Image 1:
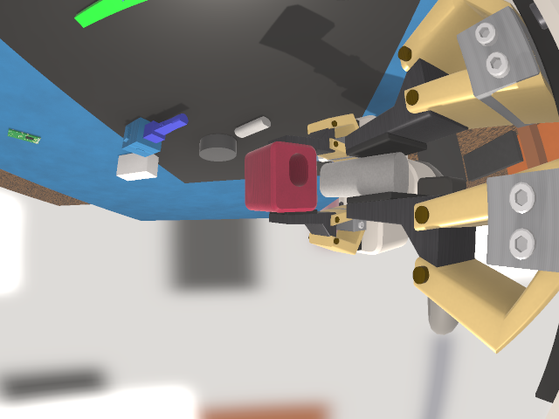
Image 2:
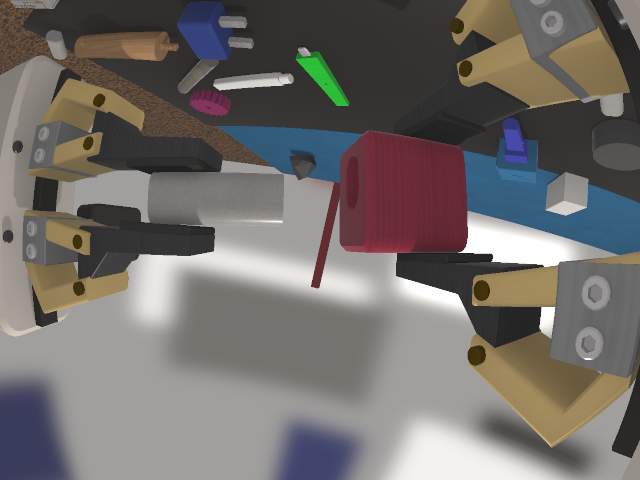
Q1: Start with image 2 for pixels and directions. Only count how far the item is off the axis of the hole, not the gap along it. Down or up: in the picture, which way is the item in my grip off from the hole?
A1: down

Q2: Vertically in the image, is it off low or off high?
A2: Low

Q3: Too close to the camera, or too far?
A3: Too close.
